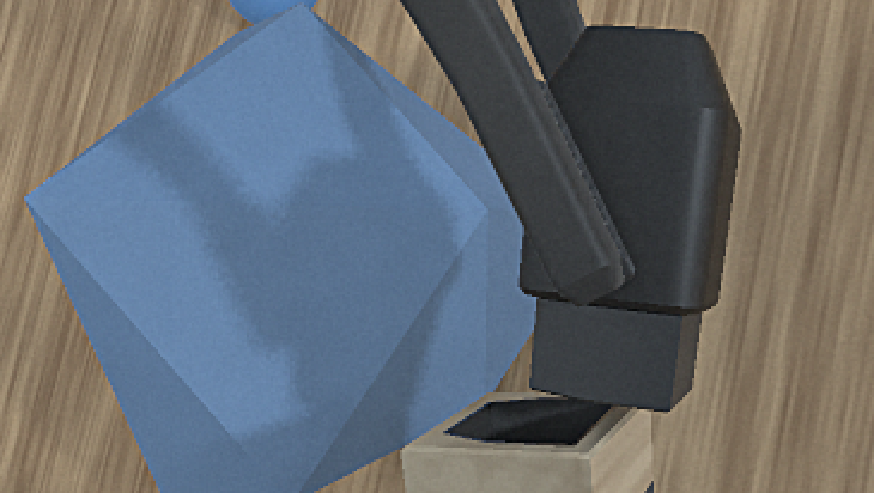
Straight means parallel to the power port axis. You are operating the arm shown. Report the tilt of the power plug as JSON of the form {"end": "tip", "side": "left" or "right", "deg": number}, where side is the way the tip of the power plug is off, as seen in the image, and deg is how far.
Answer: {"end": "tip", "side": "left", "deg": 9.6}

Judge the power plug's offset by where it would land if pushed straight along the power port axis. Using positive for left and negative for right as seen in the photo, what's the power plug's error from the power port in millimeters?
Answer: -7.6 mm

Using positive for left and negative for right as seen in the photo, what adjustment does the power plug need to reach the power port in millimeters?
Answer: +7.6 mm

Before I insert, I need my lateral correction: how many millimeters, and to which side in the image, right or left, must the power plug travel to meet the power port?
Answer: 7.6 mm, left

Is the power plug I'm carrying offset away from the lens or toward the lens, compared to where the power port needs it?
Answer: It's offset toward the lens.

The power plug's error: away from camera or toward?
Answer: Toward the camera.

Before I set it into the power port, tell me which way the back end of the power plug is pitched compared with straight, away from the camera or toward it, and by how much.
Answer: Away from the camera by 5.3°

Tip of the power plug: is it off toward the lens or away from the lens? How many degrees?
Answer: Toward the lens, 5.3°
